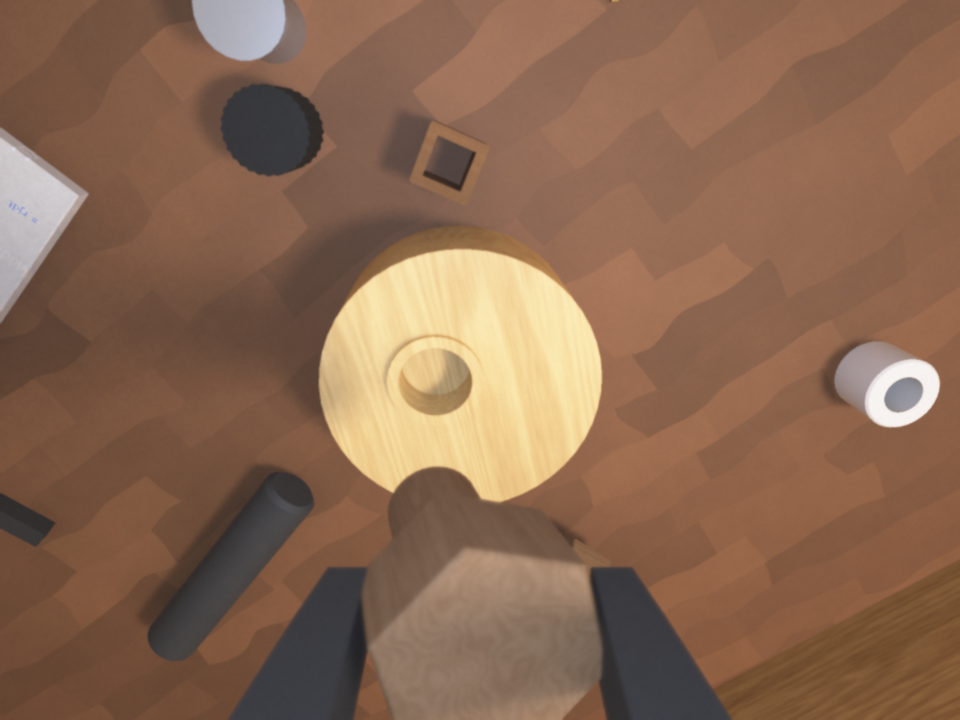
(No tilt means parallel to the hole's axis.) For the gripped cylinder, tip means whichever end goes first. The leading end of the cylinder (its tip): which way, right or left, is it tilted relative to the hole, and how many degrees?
Left, 11°
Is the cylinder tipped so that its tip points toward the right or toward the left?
Its tip points toward the left.
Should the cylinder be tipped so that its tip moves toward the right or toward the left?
Its tip should move toward the right.
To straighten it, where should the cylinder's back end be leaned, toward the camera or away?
It should be leaned away from the camera.
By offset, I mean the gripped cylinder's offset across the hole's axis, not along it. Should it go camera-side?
Yes.
